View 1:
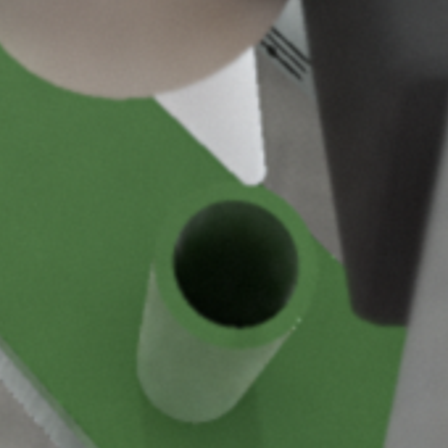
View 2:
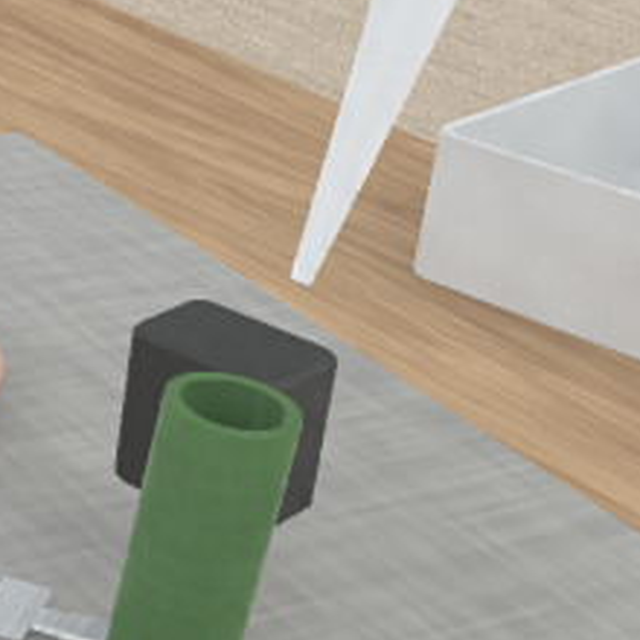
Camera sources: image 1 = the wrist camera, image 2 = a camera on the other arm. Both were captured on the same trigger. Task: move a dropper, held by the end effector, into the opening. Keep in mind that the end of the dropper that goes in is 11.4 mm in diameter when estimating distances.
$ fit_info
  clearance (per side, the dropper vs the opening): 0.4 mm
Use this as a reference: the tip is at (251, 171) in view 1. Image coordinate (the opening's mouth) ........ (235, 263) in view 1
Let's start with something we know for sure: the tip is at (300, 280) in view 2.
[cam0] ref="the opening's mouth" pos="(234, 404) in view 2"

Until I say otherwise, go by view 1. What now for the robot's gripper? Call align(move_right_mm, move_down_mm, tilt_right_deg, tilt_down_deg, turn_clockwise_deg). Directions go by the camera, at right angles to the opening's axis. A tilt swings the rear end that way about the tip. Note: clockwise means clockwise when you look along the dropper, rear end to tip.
align(0.0, 4.3, 13, 0, 0)
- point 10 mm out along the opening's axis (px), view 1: (245, 240)
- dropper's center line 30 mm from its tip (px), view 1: (196, 58)
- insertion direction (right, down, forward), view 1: [-0.01, 0.45, 0.89]
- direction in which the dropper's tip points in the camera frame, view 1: [0.21, 0.44, 0.87]
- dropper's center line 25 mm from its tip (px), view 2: (391, 53)
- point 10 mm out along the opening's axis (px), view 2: (254, 323)
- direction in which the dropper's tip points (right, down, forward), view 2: [-0.33, 0.90, 0.30]
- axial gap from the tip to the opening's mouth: 17.0 mm
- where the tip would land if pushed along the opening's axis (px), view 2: (263, 421)
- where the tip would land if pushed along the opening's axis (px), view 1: (234, 217)

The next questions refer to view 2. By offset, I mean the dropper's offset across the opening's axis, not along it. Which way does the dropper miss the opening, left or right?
right

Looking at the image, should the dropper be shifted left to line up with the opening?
Yes
